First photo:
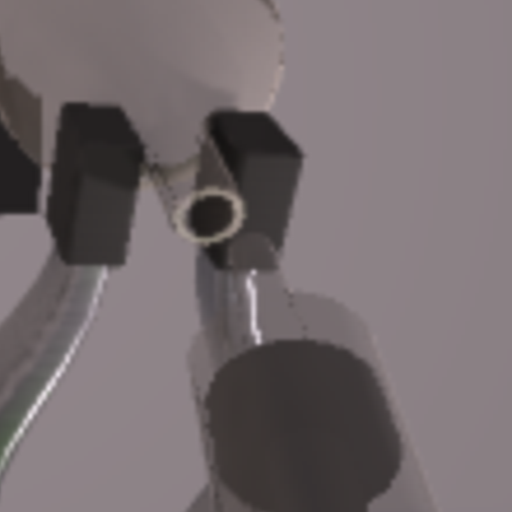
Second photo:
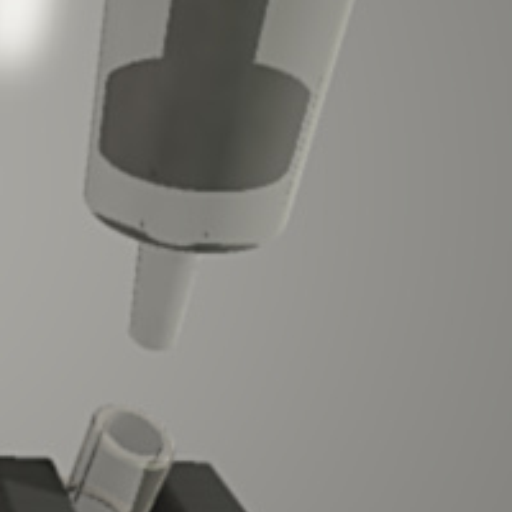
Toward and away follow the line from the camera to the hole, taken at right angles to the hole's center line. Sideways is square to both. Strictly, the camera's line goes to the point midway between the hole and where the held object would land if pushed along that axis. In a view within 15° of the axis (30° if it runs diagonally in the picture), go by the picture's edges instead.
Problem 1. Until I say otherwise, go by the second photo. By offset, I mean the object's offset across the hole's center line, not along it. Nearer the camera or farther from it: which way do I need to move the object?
Nearer the camera.

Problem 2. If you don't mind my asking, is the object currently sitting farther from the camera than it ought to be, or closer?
farther

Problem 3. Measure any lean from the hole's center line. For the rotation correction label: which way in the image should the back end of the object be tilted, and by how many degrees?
Right, 7°

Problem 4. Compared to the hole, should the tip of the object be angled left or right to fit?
Left.

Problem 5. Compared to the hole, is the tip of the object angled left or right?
Right.

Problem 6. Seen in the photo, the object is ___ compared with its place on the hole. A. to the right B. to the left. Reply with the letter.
B
